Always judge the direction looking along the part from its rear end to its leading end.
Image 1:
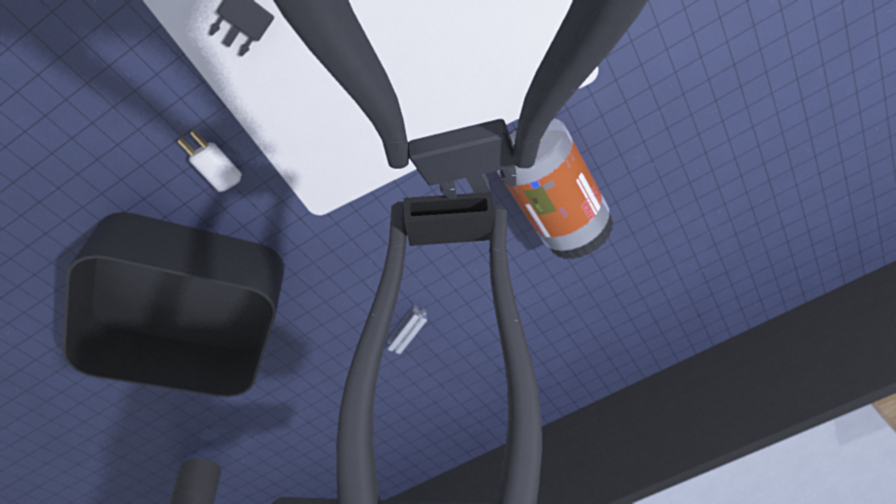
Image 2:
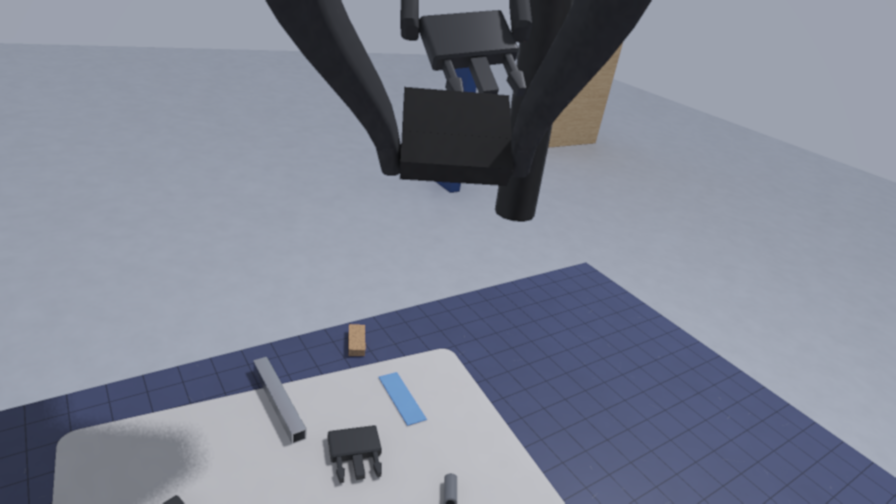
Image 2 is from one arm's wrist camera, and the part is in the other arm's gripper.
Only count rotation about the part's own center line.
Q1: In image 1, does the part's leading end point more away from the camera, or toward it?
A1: Away
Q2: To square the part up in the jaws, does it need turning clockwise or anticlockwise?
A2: Clockwise
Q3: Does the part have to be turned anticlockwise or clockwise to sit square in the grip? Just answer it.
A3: Clockwise
